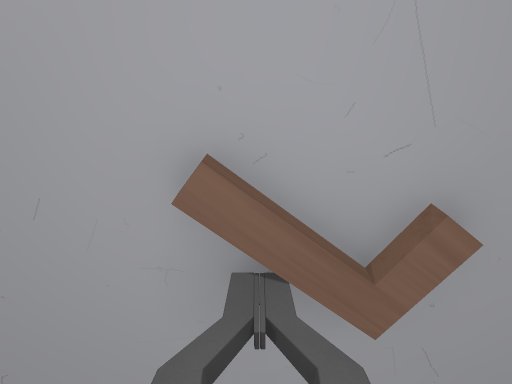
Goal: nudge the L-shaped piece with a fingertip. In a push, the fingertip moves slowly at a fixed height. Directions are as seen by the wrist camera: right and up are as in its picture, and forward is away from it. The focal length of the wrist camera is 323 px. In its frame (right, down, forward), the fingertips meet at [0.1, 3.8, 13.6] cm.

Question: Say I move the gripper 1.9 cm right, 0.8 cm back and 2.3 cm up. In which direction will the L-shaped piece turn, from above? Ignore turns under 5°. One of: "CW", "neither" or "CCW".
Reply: CW

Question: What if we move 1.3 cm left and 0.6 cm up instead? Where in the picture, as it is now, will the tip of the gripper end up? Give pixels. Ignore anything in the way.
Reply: [229, 266]

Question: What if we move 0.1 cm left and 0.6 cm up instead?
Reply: [257, 268]
